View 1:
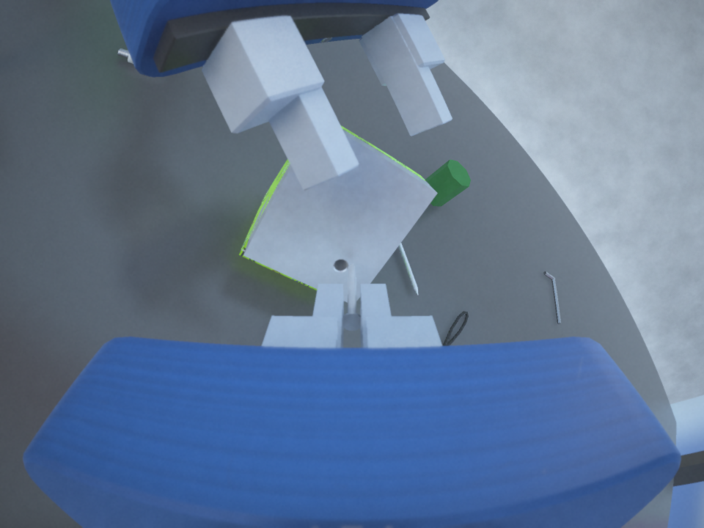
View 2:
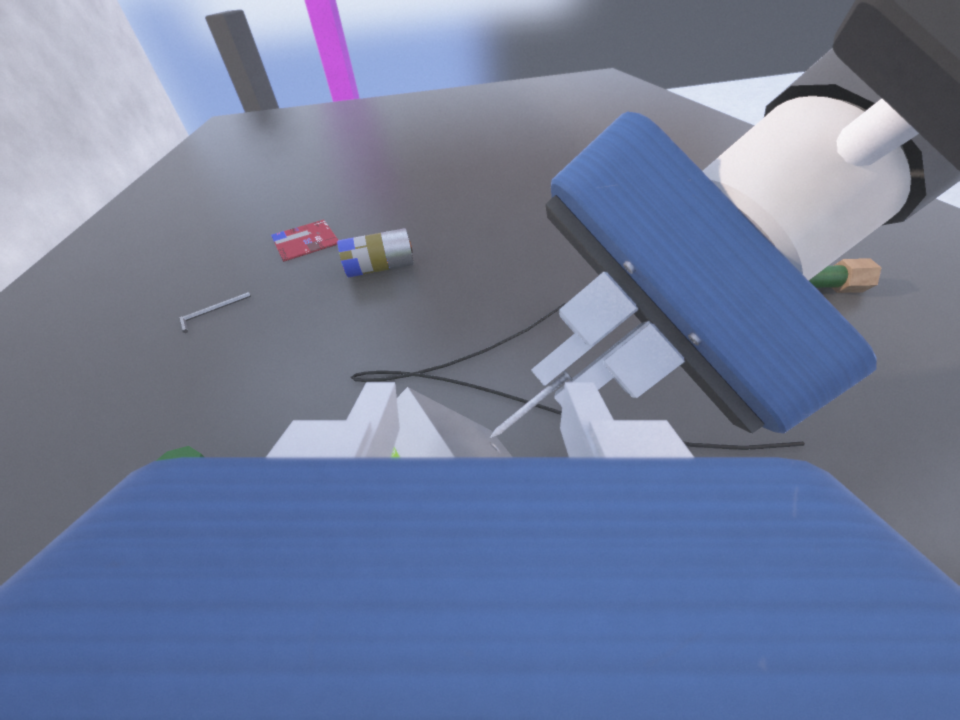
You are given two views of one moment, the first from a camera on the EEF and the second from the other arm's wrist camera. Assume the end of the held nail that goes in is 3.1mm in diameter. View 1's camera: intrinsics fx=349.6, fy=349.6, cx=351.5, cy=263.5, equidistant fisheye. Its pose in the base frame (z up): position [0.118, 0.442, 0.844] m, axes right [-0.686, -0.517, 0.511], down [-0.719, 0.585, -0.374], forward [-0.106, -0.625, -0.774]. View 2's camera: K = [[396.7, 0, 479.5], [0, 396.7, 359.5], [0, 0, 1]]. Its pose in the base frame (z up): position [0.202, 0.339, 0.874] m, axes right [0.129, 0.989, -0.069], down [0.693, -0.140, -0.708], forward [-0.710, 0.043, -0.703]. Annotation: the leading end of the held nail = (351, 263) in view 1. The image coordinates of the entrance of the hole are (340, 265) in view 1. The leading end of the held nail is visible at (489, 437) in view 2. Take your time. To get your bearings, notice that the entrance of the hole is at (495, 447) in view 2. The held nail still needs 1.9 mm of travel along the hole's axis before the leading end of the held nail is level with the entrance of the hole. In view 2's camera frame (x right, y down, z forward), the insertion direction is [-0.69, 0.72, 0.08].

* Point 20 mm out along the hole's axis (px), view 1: (344, 291)
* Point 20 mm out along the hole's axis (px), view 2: (526, 415)
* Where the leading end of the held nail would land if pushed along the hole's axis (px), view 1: (351, 261)
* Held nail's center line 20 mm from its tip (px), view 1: (351, 286)
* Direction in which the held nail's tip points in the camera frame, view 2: [-0.74, 0.64, 0.19]
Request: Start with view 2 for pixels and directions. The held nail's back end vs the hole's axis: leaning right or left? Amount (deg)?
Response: 6° right
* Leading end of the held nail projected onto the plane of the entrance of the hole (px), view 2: (486, 440)
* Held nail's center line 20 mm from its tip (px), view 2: (524, 409)
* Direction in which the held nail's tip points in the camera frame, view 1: [0.00, -0.43, 0.90]
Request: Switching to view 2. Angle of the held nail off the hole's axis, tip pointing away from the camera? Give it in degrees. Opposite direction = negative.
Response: 5
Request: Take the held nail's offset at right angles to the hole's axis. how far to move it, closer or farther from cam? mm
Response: farther, 2.2 mm
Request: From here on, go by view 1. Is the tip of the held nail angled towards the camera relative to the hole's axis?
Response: No
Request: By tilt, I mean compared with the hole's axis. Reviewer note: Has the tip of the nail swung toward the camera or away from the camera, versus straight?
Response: The tip has swung 6° away from the camera.
